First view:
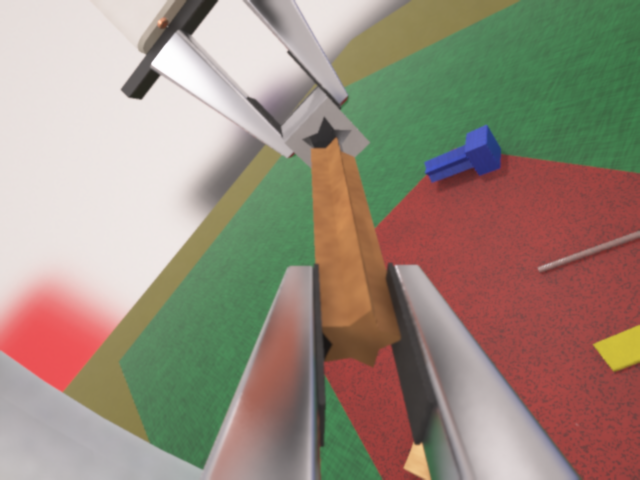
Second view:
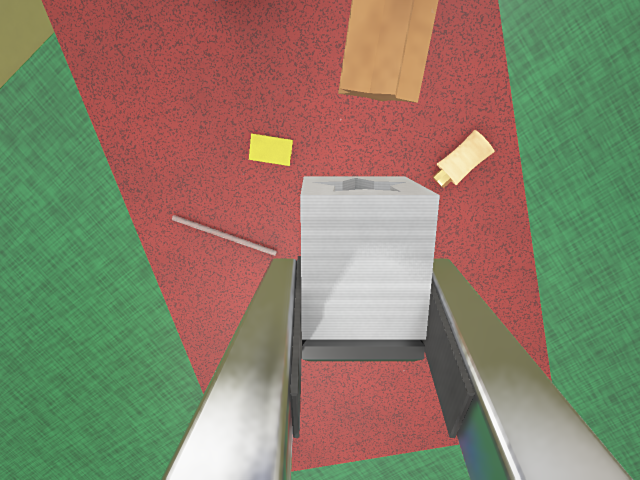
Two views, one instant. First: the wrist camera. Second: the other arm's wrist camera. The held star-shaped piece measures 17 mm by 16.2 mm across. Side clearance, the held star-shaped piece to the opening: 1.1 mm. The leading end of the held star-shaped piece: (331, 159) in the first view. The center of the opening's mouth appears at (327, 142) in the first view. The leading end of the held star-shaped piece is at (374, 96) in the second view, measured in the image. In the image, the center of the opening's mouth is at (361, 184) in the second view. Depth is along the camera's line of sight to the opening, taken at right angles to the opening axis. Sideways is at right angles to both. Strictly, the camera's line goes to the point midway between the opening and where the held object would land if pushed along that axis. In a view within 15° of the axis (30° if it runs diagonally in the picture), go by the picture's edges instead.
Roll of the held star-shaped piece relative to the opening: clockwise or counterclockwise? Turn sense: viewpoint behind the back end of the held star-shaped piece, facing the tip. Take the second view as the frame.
clockwise

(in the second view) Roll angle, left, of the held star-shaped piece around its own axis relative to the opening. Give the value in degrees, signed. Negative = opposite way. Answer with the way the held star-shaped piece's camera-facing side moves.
+20
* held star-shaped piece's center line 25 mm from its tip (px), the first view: (335, 190)
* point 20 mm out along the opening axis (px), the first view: (335, 157)
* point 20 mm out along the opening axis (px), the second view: (364, 85)
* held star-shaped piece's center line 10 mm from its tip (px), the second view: (383, 42)
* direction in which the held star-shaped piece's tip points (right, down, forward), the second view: [-0.14, 0.95, 0.27]
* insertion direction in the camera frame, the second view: [0.00, 0.96, 0.28]
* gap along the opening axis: 18 mm
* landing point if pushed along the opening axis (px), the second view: (370, 184)
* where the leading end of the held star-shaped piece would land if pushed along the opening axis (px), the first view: (324, 146)
